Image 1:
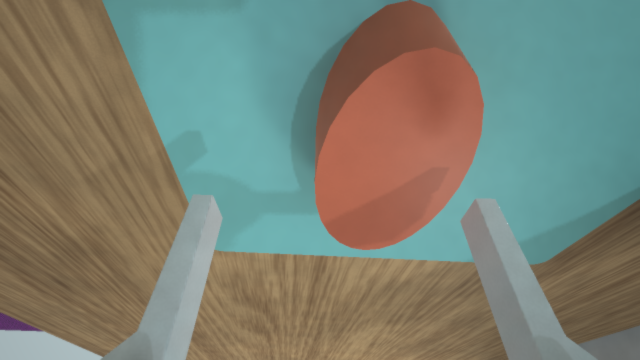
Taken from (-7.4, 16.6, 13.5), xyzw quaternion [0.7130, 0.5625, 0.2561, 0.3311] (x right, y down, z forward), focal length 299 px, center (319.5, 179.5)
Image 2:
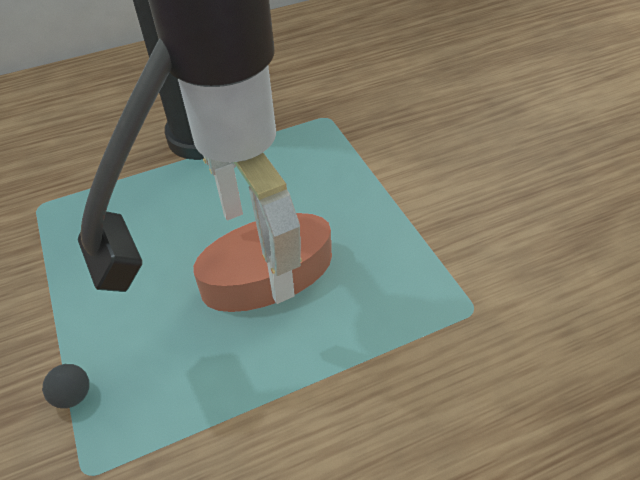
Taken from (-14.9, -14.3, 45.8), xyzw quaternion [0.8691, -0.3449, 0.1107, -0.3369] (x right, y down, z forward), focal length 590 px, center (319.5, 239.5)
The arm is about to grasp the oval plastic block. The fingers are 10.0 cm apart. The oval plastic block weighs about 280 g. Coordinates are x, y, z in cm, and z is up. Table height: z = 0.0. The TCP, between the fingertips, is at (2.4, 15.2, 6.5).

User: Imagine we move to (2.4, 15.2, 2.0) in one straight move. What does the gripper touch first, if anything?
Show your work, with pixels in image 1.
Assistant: Path of the gripper's tip: (342, 209) to (339, 134)
Height above the table: 6.5 cm to 2.0 cm
After 2.5 cm, a finger hits the oval plastic block at (474, 153).
Answer: The oval plastic block
